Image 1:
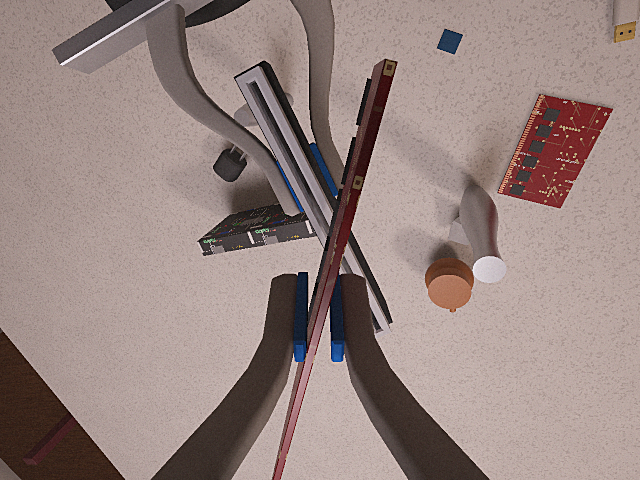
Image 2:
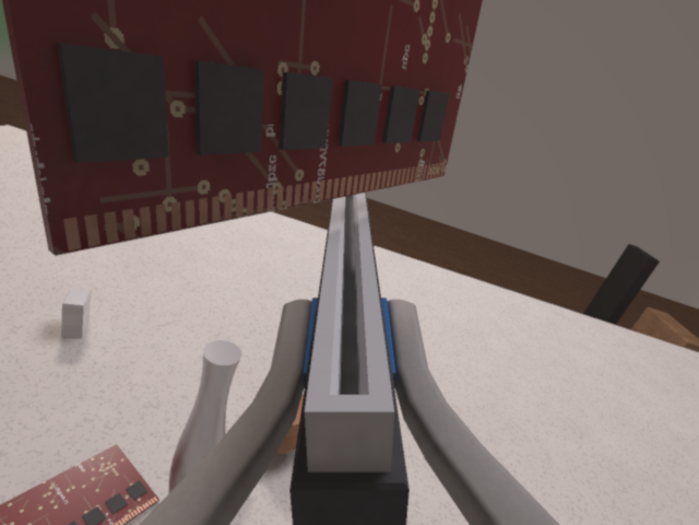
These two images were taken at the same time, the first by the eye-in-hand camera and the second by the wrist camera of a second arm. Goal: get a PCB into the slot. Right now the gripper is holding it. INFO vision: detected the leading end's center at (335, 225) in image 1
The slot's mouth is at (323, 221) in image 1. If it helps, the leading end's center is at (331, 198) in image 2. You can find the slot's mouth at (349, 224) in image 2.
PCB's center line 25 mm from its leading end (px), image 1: (328, 262)
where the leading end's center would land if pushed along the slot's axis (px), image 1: (334, 220)
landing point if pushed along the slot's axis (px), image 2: (331, 221)
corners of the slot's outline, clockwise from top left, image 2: (345, 175), (353, 175), (360, 375), (338, 375)
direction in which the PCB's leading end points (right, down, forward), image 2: [-0.12, 0.91, 0.40]

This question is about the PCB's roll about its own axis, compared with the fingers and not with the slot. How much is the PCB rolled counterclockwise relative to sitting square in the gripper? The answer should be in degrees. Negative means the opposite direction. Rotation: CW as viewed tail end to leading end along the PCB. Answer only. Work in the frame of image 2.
-12.7

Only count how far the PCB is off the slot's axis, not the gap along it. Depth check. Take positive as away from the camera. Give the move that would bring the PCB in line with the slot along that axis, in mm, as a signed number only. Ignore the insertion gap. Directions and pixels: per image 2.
-1.6
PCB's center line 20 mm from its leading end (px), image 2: (343, 84)
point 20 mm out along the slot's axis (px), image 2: (349, 113)

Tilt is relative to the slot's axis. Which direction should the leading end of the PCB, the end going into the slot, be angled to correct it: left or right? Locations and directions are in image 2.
right

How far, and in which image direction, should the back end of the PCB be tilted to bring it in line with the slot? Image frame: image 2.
7.1° to the left
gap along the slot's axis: 4.6 mm

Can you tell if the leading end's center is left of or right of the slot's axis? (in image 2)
left

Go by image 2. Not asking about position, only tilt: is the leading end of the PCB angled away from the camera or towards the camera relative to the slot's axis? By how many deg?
0.3 degrees away

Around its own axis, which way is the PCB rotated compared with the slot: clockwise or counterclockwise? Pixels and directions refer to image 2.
clockwise

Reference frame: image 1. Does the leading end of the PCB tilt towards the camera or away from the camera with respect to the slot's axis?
towards

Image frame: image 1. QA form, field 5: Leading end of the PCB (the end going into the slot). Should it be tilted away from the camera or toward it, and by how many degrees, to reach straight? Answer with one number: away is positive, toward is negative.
2.4°
